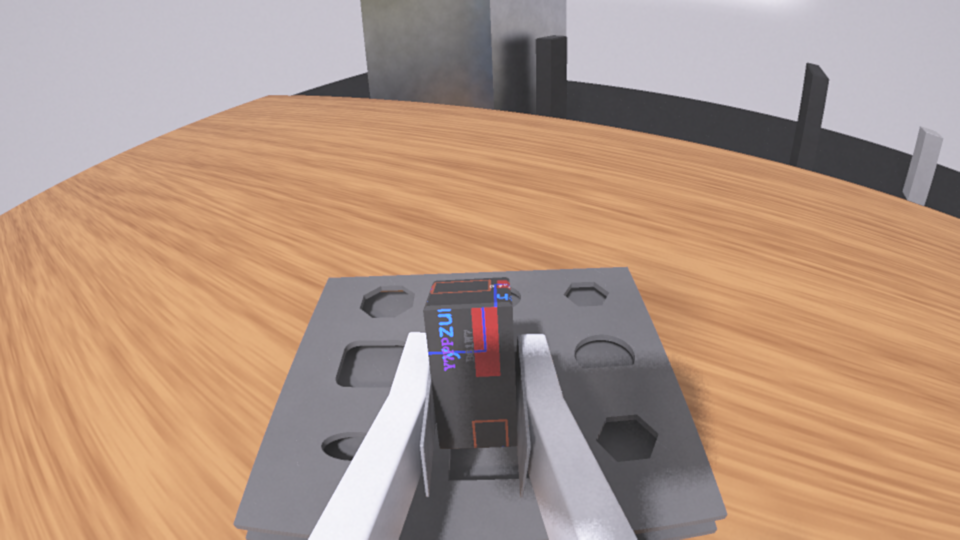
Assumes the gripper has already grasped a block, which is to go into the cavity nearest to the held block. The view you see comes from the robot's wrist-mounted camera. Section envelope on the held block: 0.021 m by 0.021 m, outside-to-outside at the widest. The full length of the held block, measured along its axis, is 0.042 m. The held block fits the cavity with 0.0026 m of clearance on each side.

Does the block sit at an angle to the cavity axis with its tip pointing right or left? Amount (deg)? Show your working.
Tip at (479, 427)
30 mm back along its center line: (472, 333)
If it were straight, that would be at (474, 351)
The difference has a component of 1.3 px left
At about 3.95 px/mm, that's 1.3 / 3.95 = 0.3 mm
Its upper end leans asin(0.3 / 30) = 1° that way, so its tip points right
Answer: right, 1°
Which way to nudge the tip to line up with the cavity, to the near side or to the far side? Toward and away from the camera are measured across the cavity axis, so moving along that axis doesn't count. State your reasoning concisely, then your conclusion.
Tip at (479, 427), cavity at (490, 446)
Gap along the axis ≈ 17.6 mm
Pushed straight in, it lands at (481, 462)
Its miss has a component of 15.4 px to the near side
Scale that way ≈ 2.51 px/mm
Offset = 15.4 / 2.51 = 6.1 mm
Answer: far side
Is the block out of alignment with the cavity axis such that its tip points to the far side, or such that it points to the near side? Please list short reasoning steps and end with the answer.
If it were straight, the block would be seen about 39° from end-on
It's seen about 55° from end-on
Its upper end leans 55 - 39 = 16° to the far side, so its tip points to the near side
Answer: near side
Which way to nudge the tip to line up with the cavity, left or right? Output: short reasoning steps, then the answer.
Tip at (479, 427), cavity at (490, 446)
Gap along the axis ≈ 17.6 mm
Pushed straight in, it lands at (481, 462)
Its miss has a component of 9.4 px left
Scale that way ≈ 3.16 px/mm
Offset = 9.4 / 3.16 = 3.0 mm
Answer: right
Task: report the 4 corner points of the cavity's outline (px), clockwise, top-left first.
(451, 416), (528, 414), (533, 478), (448, 480)
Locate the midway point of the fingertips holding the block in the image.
(476, 362)
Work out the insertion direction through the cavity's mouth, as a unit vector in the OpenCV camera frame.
[0.04, 0.84, 0.54]
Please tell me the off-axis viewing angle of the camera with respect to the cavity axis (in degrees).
36°
